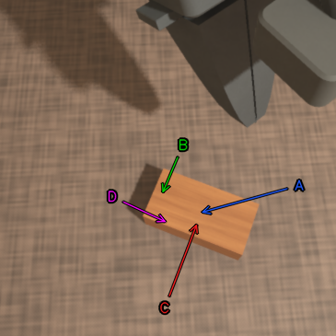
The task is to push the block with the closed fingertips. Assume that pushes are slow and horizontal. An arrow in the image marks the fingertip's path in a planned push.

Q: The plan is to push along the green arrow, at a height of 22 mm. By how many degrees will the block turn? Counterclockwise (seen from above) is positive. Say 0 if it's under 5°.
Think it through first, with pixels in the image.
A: The push goes from (177, 157) to (163, 191).
In the image, it goes mostly down.
The center of mass is at (200, 214).
The push's line passes left of the center of mass.
Pushing down, left of the center of mass, turns it counterclockwise.
Answer: 24
